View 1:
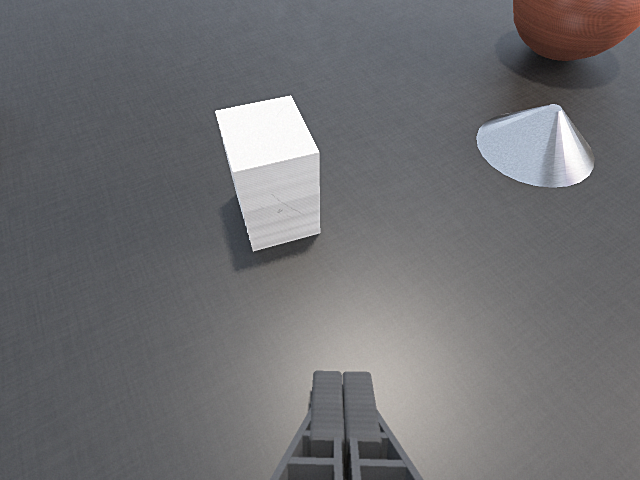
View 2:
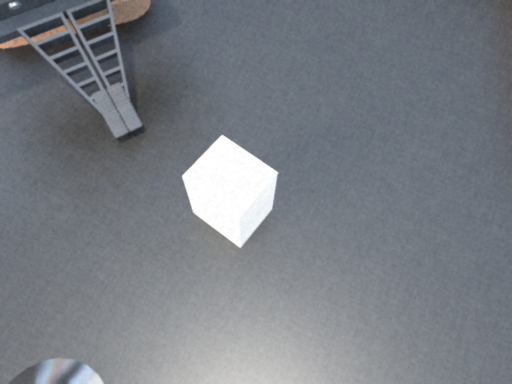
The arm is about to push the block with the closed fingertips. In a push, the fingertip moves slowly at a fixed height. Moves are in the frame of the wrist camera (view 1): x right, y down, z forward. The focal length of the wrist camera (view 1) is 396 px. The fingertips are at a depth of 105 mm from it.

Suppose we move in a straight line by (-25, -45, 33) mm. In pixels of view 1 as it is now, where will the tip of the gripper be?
(264, 225)

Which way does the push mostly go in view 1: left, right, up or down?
up

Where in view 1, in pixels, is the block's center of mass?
(271, 176)

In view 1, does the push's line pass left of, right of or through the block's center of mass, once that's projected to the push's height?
Left of it

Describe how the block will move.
It slides, and turns clockwise by about 20° (seen from above).
